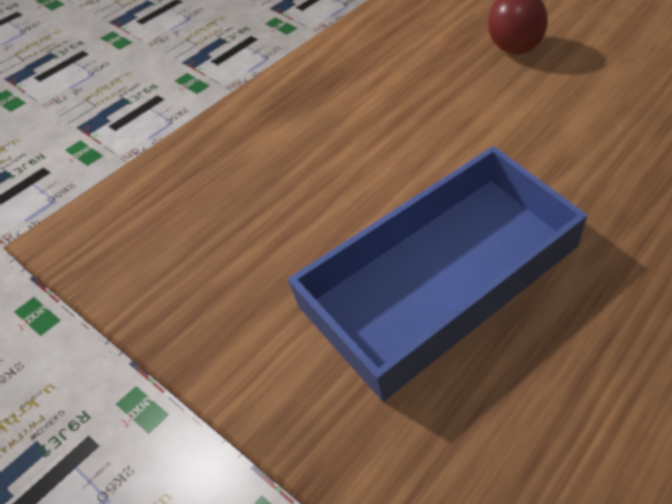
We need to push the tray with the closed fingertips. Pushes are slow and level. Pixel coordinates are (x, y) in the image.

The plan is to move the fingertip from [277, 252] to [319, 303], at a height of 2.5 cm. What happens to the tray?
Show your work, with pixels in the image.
In the image, it goes mostly down.
The center of mass is at [443, 266]. Projected to the push's height, it's at [443, 251].
The push's line passes left of the center of mass.
Pushing down, left of the center of mass, turns it counterclockwise.
Answer: It slides, and turns counterclockwise by about 15° (seen from above).
